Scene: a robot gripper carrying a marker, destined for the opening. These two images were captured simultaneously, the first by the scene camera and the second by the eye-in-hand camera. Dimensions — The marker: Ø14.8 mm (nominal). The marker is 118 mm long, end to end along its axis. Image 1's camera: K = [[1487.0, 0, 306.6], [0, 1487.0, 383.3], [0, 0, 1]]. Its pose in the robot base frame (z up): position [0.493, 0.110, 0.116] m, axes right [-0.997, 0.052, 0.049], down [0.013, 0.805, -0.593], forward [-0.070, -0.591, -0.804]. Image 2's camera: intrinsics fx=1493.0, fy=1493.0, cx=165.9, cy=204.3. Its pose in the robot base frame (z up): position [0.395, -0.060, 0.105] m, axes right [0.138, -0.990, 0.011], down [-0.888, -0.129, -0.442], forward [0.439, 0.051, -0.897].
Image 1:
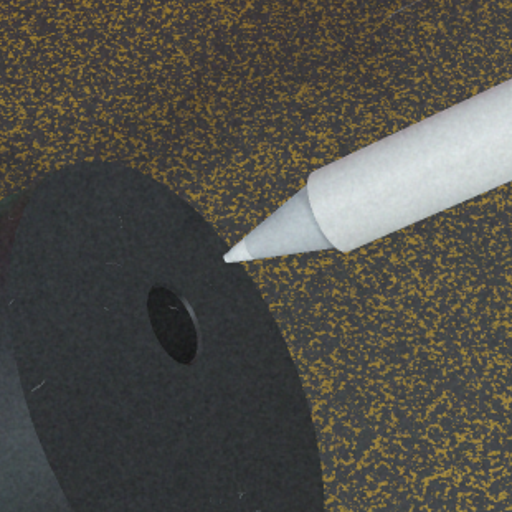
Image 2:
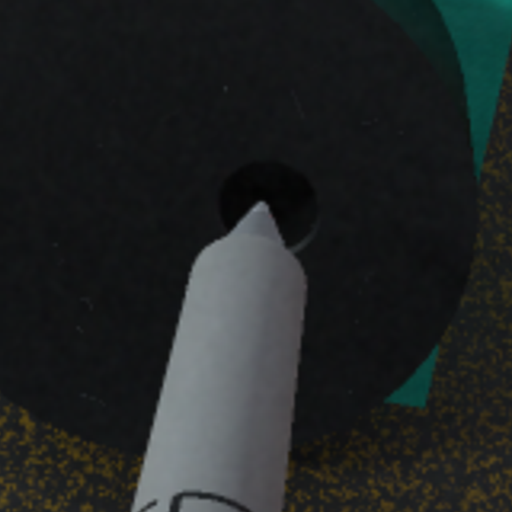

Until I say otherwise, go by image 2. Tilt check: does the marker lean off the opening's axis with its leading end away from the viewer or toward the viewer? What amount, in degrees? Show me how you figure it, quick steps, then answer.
Leading end at (262, 206)
50 mm back along its center line: (224, 414)
If it were straight, that would be at (225, 409)
The difference has a component of 5.4 px away from the viewer
At about 7.56 px/mm, that's 5.4 / 7.56 = 0.7 mm
Its tail end leans asin(0.7 / 50) = 1° that way, so its leading end points toward the viewer
So: Toward, 1°
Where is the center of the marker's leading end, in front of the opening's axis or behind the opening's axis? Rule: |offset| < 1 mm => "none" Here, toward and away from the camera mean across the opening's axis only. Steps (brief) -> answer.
Image 2: leading end at (262, 206), opening at (268, 210)
Image 1: leading end at (226, 258), opening at (175, 323)
Let g be the gap along the axis, d the offset away from image 2's camera, and s the offset to the right in image 2
s ≈ -0.9 mm
In image 2 it looks -0.3 mm out along the axis: 0.45 g + 0.89 d = -0.3
In image 1 it looks 12.8 mm out along the axis: 0.87 g + 0.34 d + 0.36 s = 12.8
Solving: g = 19.0 mm, d = -9.9 mm
So: In front
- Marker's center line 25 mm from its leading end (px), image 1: (346, 204)
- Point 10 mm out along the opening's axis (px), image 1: (218, 304)
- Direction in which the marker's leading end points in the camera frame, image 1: [-0.84, 0.33, 0.43]
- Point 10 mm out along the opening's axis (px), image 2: (262, 240)
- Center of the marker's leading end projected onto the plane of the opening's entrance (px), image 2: (272, 149)
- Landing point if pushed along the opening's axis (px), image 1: (140, 298)
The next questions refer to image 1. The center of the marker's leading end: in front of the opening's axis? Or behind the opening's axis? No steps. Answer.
In front
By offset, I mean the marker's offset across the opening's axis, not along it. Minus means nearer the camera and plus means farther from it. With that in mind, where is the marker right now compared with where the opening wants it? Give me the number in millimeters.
-7.6 mm
